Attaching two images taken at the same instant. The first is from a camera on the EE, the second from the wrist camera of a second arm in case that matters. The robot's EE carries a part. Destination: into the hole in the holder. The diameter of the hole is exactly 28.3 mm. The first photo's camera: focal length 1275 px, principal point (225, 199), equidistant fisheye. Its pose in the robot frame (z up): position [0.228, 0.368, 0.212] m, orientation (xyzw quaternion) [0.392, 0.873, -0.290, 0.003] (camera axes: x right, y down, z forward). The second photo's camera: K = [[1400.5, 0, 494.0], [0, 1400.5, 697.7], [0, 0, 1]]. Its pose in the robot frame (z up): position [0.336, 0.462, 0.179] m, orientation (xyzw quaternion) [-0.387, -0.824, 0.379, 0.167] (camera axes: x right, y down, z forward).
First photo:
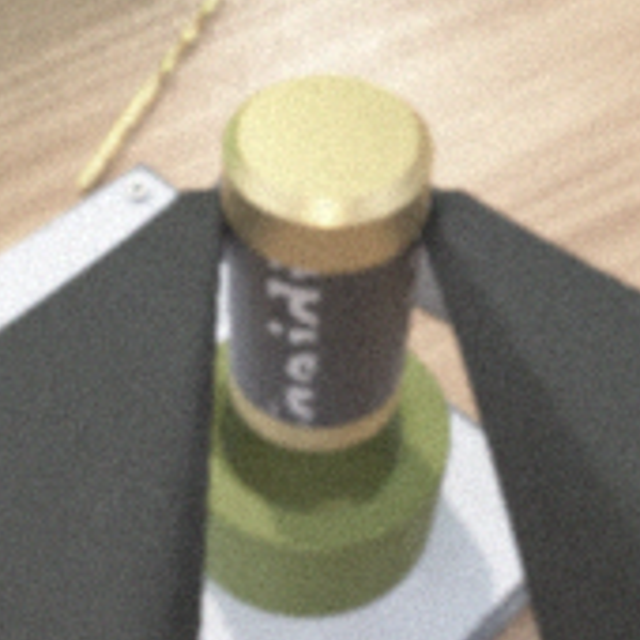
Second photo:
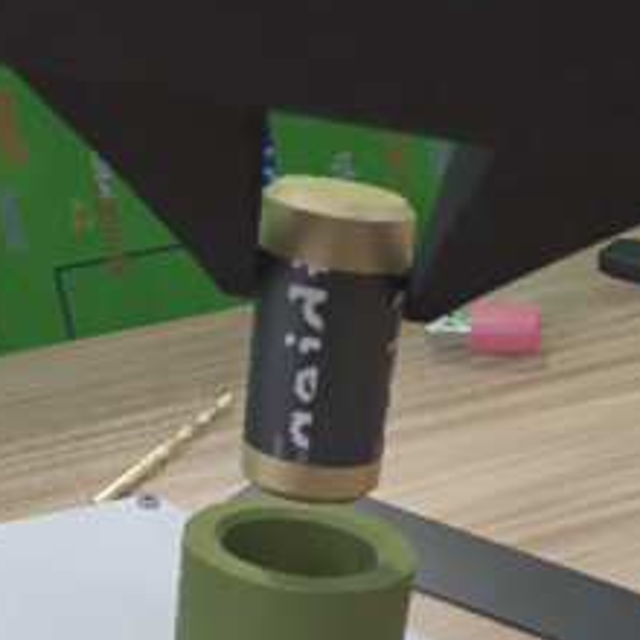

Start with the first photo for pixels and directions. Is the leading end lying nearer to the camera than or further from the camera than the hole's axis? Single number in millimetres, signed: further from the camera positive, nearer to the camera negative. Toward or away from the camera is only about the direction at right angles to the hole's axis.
-1
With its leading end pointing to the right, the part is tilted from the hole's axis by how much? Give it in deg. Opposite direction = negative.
0
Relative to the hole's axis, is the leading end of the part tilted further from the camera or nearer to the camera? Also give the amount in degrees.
0°
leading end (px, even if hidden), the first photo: (315, 385)
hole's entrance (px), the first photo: (312, 423)
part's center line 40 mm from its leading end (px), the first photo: (326, 191)
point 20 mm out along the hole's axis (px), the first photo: (317, 344)
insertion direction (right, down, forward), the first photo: [0.02, 0.68, 0.73]
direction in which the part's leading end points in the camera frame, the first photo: [0.02, 0.68, 0.73]
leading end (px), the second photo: (308, 483)
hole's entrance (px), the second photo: (301, 540)
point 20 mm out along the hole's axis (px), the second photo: (314, 434)
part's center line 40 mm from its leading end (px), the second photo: (335, 251)
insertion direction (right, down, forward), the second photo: [-0.17, 0.87, 0.46]
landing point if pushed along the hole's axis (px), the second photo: (301, 542)
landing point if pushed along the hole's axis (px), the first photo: (312, 428)
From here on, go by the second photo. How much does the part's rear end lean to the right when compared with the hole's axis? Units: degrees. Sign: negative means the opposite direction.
0
